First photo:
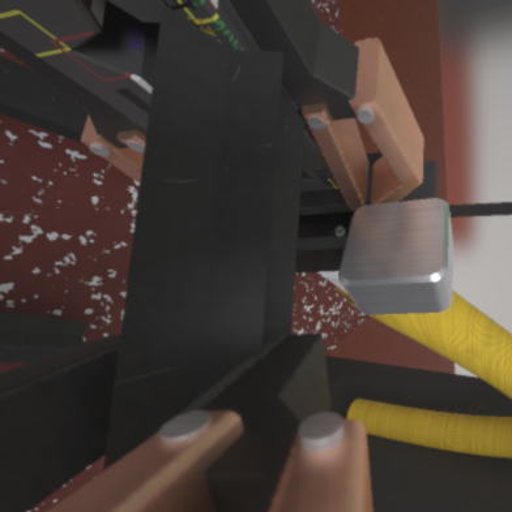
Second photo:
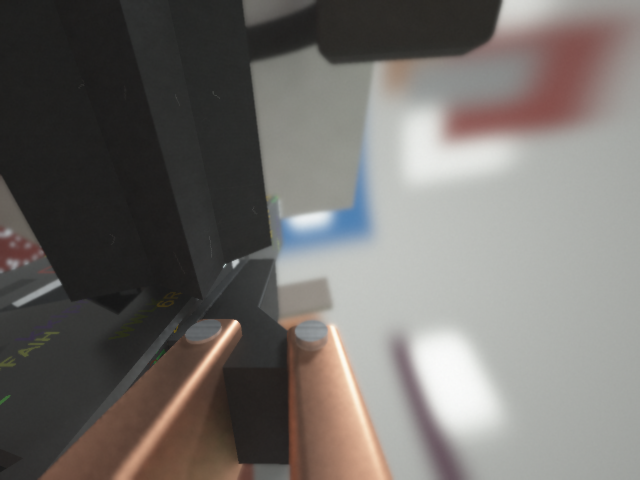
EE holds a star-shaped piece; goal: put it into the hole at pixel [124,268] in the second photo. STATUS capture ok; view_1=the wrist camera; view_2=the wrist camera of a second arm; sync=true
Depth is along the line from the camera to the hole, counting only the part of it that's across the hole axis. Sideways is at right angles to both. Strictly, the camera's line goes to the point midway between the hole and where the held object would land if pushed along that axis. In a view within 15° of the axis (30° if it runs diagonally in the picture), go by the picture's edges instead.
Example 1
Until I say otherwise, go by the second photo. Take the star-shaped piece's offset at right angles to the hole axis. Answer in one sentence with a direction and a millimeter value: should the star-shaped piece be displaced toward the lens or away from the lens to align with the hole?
It should be displaced 14 mm away from the lens.

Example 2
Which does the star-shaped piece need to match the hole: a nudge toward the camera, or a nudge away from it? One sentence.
It needs a nudge away from the camera.

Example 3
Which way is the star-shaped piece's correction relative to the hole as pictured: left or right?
Left
